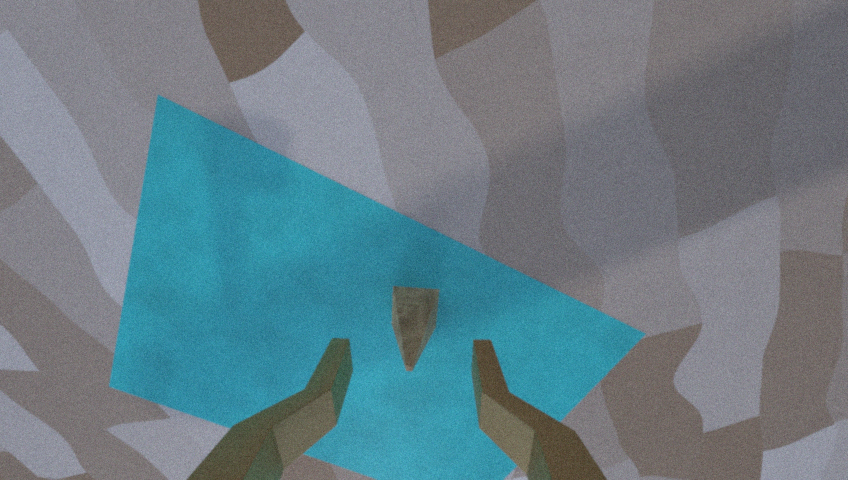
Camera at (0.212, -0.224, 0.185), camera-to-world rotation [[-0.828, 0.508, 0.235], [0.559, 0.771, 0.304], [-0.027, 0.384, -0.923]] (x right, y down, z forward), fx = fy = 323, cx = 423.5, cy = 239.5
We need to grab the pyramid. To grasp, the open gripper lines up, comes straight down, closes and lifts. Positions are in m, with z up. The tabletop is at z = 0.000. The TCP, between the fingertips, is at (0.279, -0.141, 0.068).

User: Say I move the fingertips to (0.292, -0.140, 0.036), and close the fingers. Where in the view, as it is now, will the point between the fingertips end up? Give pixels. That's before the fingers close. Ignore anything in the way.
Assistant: (397, 325)

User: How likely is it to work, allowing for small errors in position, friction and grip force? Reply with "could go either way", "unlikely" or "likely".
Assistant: likely
